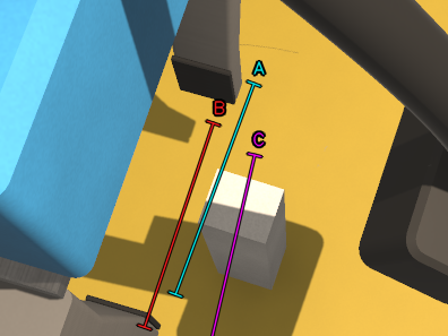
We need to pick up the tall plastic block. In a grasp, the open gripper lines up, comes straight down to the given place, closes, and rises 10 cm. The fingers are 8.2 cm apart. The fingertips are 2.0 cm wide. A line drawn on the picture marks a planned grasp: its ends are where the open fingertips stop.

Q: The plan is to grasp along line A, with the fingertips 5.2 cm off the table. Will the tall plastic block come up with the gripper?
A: Yes.
